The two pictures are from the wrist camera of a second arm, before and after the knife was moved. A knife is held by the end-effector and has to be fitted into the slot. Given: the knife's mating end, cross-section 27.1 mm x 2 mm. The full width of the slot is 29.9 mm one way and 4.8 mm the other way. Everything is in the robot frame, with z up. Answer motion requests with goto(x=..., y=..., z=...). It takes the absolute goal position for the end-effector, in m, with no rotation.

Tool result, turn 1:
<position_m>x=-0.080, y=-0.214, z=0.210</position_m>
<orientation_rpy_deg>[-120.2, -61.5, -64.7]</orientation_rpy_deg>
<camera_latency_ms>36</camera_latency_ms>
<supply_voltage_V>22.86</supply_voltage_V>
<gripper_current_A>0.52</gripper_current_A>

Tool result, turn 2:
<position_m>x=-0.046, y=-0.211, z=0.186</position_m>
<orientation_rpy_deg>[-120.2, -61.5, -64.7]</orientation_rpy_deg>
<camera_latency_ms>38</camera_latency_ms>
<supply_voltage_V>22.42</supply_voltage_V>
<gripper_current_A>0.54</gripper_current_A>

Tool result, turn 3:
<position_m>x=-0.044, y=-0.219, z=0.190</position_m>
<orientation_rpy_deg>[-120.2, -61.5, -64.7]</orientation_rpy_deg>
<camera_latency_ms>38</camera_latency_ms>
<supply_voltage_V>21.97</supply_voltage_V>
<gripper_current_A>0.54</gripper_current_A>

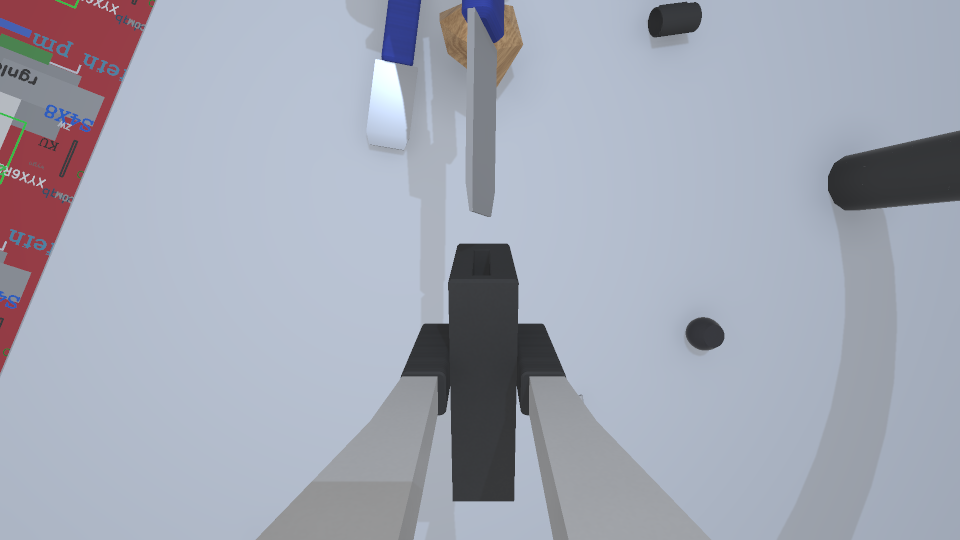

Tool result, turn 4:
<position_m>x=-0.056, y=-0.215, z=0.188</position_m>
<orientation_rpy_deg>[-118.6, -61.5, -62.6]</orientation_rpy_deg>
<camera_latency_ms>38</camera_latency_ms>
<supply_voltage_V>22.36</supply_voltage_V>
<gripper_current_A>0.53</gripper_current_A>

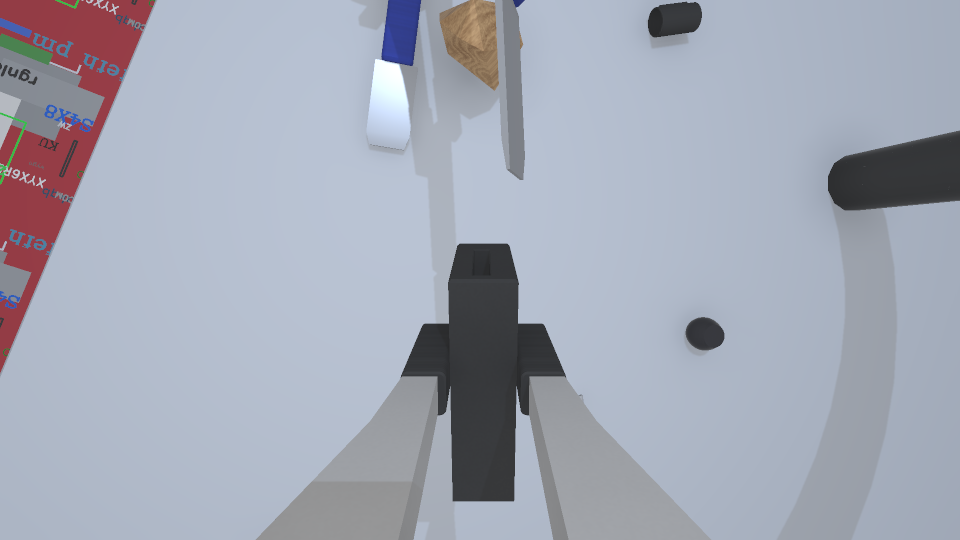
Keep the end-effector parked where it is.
goto(x=-0.056, y=-0.215, z=0.188)
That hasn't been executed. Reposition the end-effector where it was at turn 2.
goto(x=-0.046, y=-0.211, z=0.186)
